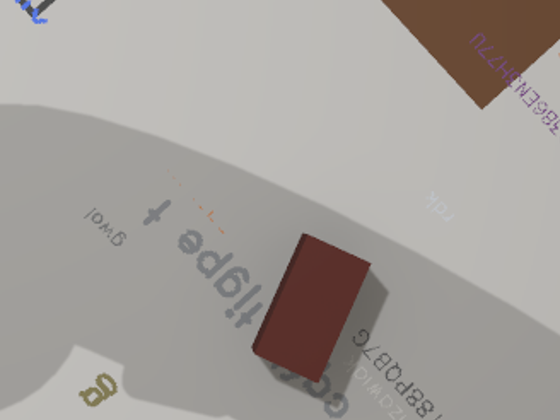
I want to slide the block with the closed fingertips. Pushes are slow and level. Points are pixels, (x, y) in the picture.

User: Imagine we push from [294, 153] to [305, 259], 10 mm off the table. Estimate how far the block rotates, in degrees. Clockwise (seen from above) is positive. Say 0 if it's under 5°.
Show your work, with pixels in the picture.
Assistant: In the picture, it goes mostly down.
The center of mass is at [310, 306].
The push's line passes through the center of mass.
Pushing down, through the center of mass, slides it with almost no turn.
Answer: 0
